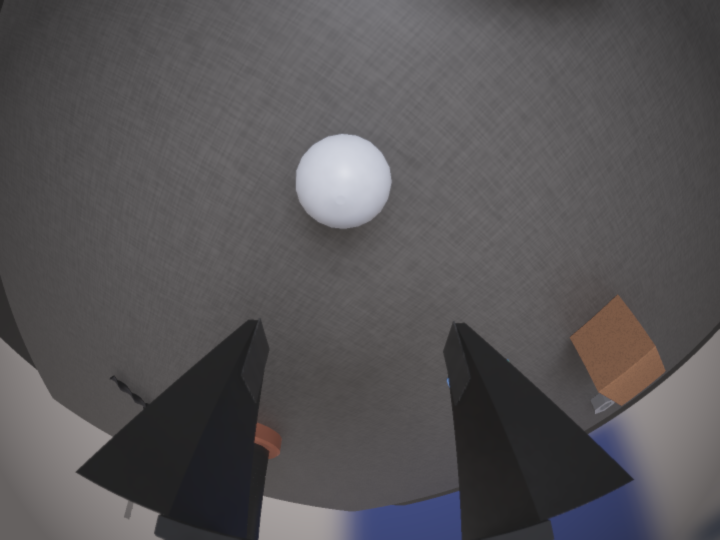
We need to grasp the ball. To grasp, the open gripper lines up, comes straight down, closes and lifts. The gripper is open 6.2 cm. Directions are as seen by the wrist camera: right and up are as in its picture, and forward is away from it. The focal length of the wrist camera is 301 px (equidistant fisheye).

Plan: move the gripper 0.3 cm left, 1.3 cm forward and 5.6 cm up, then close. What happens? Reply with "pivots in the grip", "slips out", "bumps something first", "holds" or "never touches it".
holds

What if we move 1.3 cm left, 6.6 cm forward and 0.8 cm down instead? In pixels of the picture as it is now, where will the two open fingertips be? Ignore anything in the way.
(278, 324) and (389, 326)

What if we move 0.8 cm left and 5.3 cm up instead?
(246, 181) and (424, 181)

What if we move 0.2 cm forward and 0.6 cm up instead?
(266, 317) and (446, 320)

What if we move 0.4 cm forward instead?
(269, 330) and (444, 333)

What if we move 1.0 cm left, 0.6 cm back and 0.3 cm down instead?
(233, 344) and (423, 350)

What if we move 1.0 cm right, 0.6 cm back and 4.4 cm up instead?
(289, 198) and (480, 204)

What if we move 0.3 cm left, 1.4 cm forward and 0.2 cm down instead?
(269, 331) and (429, 334)

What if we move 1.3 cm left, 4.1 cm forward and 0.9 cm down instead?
(265, 333) and (394, 336)
